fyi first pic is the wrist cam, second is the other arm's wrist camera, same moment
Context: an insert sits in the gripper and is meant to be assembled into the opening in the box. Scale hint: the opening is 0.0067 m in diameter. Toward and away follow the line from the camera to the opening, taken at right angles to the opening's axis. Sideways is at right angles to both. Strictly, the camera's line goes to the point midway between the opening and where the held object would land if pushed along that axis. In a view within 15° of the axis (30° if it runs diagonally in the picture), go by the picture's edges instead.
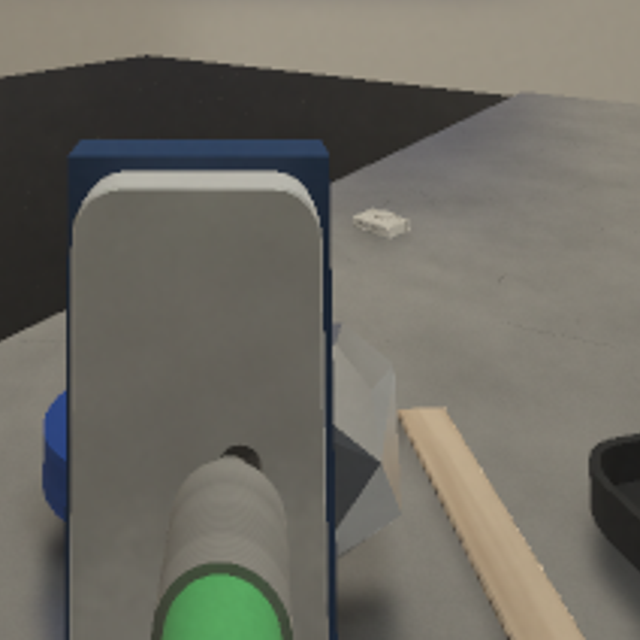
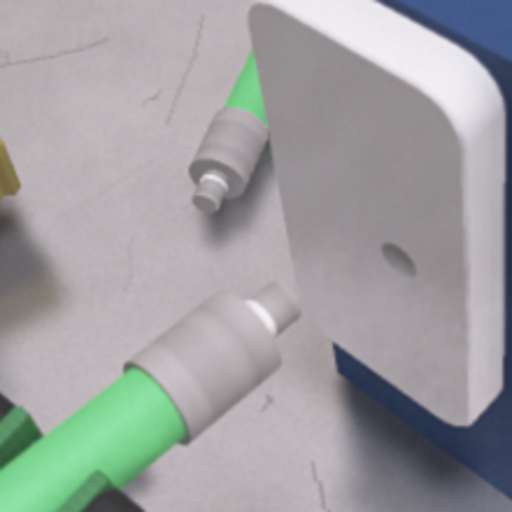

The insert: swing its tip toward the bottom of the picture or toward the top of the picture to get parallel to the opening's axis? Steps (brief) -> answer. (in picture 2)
Tip at (286, 298)
30 mm back along its center line: (107, 442)
If it were straight, that would be at (117, 458)
The difference has a component of 18.0 px toward the top of the picture
At about 8.26 px/mm, that's 18.0 / 8.26 = 2.2 mm
Its tail end leans asin(2.2 / 30) = 4° that way, so its tip points toward the bottom of the picture
Answer: up
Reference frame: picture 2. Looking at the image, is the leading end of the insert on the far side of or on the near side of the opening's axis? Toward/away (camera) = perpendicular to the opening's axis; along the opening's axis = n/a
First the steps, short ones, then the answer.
Picture 2: tip at (286, 298), opening at (399, 260)
Picture 1: tip at (230, 482), opening at (239, 468)
Let g be the gap along the axis, d the offset away from picture 2's camera, and s the offset downward in picture 2
s ≈ -7.0 mm
In picture 2 it looks 14.1 mm out along the axis: 0.91 g + 0.42 d + 0.01 s = 14.1
In picture 1 it looks -1.1 mm across the axis (right is positive): -0.49 d + 0.87 s = -1.1
Solving: g = 20.3 mm, d = -10.2 mm
Answer: near side
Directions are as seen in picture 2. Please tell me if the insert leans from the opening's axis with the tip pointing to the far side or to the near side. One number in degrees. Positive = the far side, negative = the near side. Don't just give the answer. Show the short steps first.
Tip at (286, 298)
30 mm back along its center line: (107, 442)
If it were straight, that would be at (117, 458)
The difference has a component of 2.6 px to the near side
At about 1.72 px/mm, that's 2.6 / 1.72 = 1.5 mm
Its tail end leans asin(1.5 / 30) = 3° that way, so its tip points to the far side
Answer: +3
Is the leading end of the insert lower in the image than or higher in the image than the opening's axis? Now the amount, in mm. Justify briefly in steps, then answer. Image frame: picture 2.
Tip at (286, 298), opening at (399, 260)
Gap along the axis ≈ 20.4 mm
Pushed straight in, it lands at (387, 203)
Its miss has a component of 49.5 px toward the top of the picture
Scale that way ≈ 7.08 px/mm
Offset = 49.5 / 7.08 = 7.0 mm
Answer: 7.0 mm higher
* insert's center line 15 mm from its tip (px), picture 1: (225, 578)
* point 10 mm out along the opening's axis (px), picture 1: (241, 521)
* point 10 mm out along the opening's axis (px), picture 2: (353, 305)
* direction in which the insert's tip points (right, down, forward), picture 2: [0.70, -0.51, 0.50]
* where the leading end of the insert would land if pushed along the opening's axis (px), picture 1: (229, 382)
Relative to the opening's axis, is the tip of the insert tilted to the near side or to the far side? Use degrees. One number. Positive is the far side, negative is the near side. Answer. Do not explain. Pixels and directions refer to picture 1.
+5
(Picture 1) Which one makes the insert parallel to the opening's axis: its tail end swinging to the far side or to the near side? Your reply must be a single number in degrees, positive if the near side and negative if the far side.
-5
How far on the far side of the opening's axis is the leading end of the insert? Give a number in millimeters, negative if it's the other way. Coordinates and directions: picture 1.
-12.1
